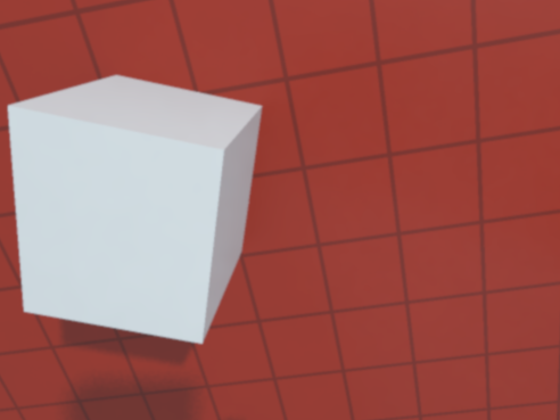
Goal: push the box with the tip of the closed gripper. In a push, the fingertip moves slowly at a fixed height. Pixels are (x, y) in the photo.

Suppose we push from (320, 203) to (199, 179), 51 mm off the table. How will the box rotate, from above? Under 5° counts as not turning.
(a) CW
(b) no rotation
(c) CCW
c

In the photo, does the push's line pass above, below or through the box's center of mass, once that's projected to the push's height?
Above it

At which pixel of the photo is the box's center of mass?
(155, 197)

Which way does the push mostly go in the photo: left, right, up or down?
left
